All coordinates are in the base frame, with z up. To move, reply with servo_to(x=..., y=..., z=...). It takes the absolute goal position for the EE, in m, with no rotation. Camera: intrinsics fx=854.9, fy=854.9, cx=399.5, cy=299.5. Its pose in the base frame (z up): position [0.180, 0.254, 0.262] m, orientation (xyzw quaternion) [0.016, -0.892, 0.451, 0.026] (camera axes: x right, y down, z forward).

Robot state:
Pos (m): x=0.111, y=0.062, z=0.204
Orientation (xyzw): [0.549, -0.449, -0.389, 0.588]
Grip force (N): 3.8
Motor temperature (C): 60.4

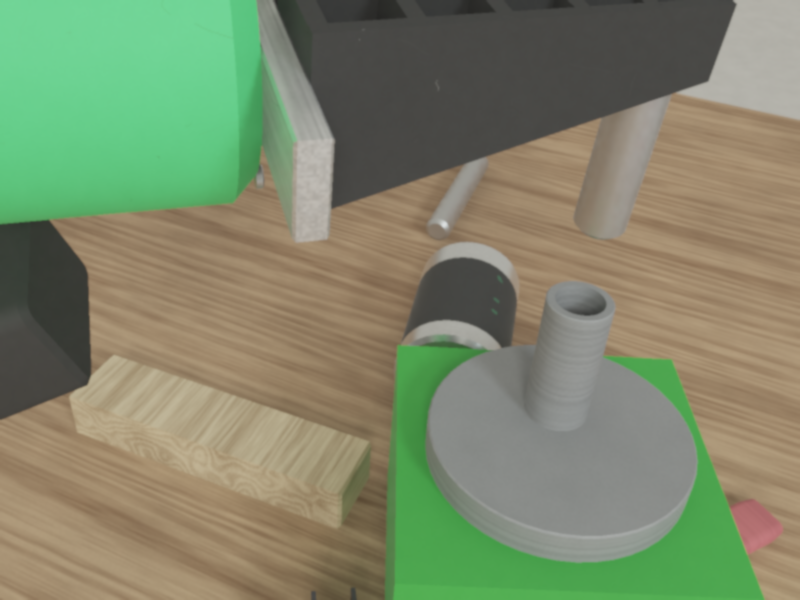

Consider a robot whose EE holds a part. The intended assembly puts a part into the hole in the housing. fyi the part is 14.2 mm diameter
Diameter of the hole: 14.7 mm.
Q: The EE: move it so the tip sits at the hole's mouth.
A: servo_to(x=0.111, y=0.062, z=0.180)
